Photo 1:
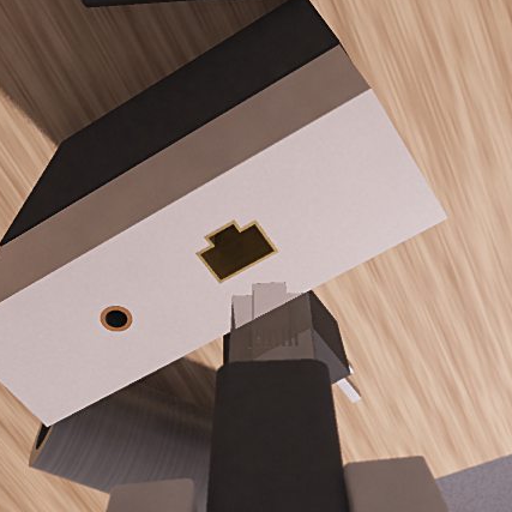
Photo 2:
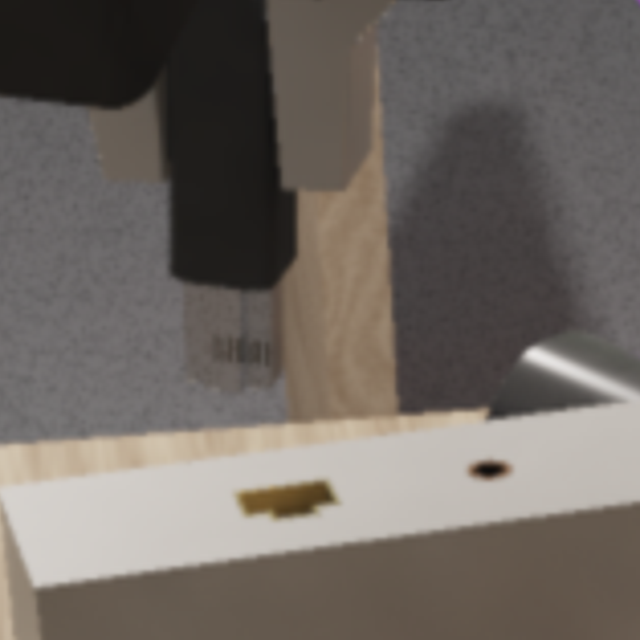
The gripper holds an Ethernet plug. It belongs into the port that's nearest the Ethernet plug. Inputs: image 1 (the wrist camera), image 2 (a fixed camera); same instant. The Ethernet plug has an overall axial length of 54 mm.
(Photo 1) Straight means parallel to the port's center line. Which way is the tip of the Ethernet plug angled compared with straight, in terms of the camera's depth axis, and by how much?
Toward the camera, 2.0°
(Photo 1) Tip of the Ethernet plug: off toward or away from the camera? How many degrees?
Toward, 2.0°
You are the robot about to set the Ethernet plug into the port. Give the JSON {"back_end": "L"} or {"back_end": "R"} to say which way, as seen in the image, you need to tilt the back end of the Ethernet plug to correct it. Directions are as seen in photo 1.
{"back_end": "R"}
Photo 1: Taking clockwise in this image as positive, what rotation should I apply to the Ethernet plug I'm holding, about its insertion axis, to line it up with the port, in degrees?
-27.5°
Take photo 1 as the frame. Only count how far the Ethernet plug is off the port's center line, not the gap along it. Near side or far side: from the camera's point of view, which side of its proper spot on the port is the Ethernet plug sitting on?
Near side
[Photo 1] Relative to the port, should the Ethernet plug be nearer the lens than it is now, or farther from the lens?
Farther
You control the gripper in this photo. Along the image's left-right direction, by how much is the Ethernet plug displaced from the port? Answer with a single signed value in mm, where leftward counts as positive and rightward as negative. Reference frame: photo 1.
-5.0 mm
